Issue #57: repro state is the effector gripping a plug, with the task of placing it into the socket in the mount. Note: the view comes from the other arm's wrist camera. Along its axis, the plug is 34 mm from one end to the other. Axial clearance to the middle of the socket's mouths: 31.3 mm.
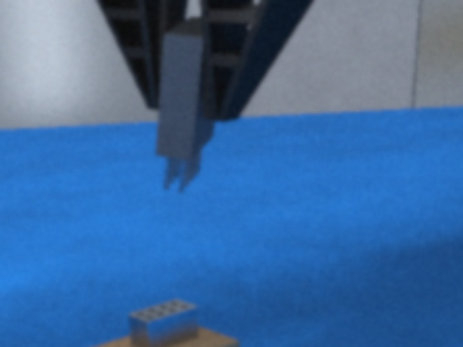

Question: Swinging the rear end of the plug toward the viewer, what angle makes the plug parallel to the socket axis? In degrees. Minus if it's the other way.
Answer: -14
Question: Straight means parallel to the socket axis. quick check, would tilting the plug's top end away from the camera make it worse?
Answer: no
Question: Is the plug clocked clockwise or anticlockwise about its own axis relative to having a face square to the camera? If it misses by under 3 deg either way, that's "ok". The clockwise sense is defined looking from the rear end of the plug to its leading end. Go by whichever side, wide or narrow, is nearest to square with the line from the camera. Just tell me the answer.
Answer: clockwise
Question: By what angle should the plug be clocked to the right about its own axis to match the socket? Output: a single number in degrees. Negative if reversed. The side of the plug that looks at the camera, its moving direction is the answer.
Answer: -31
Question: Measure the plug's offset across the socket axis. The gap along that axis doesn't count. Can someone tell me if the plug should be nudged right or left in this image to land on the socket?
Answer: It should be nudged left.
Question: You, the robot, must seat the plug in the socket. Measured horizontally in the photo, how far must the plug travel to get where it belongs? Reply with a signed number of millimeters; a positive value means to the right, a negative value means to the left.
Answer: -6 mm
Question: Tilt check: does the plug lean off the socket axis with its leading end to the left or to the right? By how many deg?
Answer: left, 7 deg
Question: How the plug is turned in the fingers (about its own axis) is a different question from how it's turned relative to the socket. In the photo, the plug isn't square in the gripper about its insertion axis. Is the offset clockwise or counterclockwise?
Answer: Counterclockwise
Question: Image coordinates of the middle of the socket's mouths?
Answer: [162, 310]
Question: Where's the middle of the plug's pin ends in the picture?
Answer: [181, 181]
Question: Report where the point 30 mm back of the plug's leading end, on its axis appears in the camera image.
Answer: [194, 44]
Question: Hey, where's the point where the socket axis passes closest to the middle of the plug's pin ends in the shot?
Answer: [156, 182]
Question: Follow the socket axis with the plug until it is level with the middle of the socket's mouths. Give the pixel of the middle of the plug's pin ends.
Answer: [185, 310]
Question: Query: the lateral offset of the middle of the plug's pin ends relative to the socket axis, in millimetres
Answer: 6 mm
